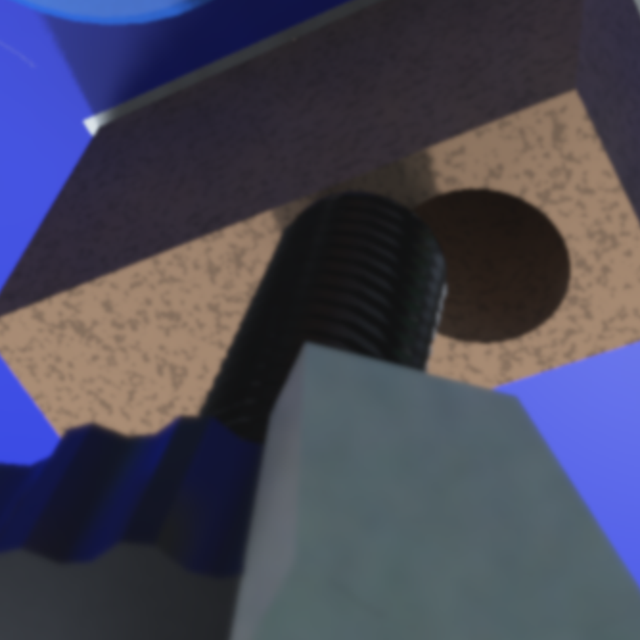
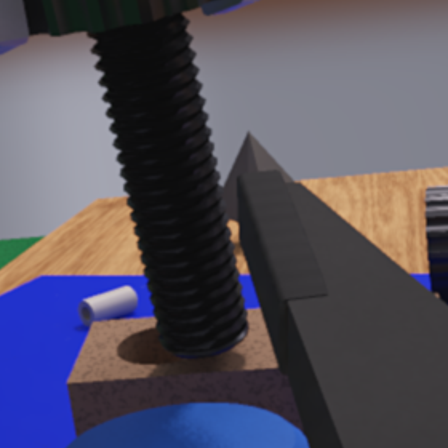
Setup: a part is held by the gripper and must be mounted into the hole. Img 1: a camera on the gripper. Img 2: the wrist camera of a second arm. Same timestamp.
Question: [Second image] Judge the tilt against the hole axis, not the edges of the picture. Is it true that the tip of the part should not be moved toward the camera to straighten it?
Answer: No
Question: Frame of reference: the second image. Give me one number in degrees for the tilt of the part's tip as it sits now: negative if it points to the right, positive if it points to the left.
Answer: -4°
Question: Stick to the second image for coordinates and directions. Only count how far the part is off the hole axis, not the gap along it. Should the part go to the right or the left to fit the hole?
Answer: It should go to the left.
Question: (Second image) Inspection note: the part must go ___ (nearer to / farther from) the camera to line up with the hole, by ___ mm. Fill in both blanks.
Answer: Farther from, 8.9 mm
